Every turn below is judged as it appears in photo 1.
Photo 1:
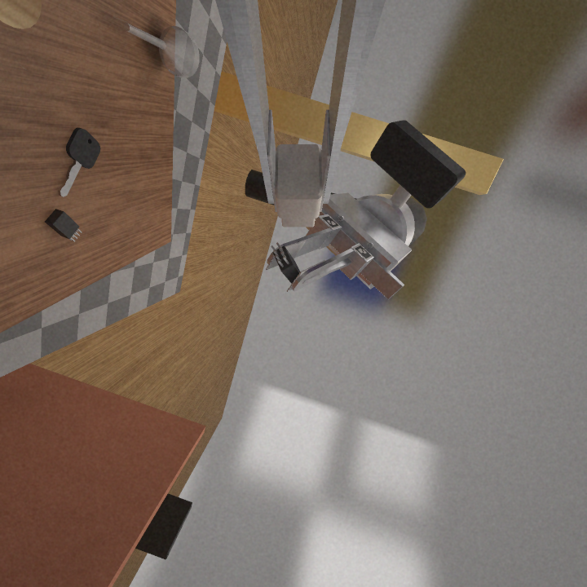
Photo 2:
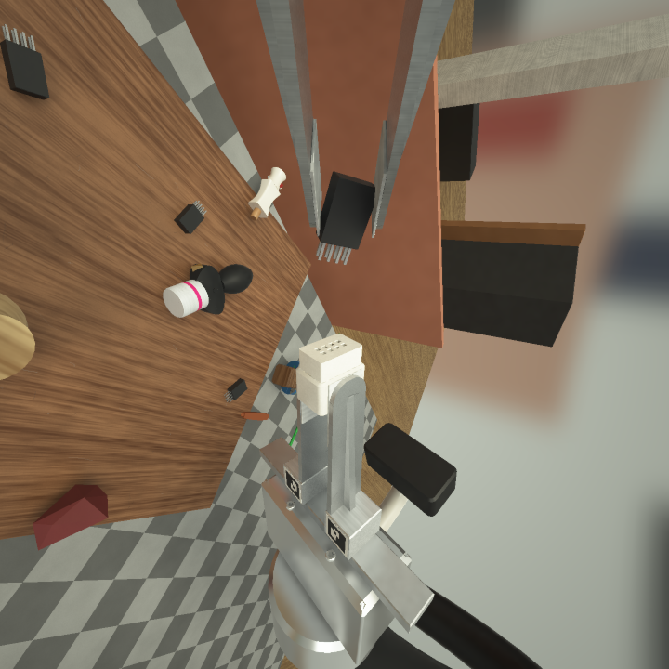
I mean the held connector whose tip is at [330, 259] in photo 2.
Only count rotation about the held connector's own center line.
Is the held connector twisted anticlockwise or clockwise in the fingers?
Clockwise

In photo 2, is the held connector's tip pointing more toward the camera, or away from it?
Away
